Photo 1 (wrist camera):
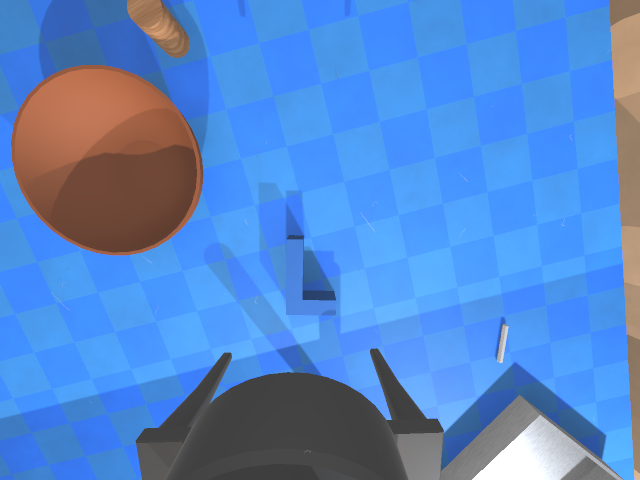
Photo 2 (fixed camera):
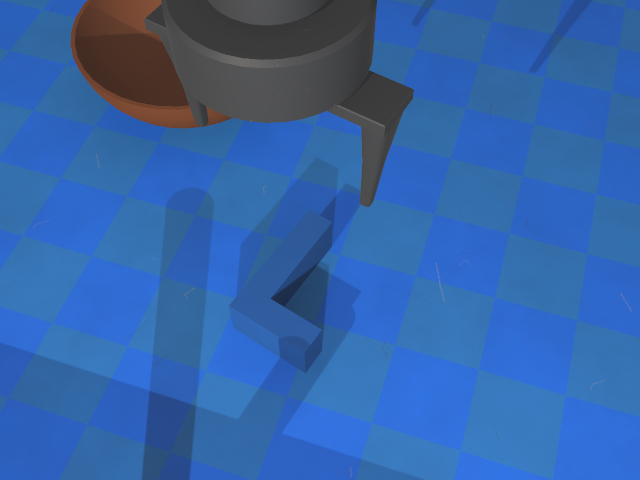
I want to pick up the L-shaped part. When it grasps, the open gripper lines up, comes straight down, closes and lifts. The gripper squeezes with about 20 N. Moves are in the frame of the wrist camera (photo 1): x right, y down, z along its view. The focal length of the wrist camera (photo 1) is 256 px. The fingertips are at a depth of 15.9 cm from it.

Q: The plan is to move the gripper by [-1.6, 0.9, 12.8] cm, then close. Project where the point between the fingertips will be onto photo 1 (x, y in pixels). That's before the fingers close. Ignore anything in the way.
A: [295, 311]

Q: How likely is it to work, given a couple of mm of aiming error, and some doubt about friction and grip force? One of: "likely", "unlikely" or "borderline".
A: unlikely

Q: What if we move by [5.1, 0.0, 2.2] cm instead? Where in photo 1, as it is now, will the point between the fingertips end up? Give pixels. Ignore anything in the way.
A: [375, 340]

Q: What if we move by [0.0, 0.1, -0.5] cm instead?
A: [300, 358]
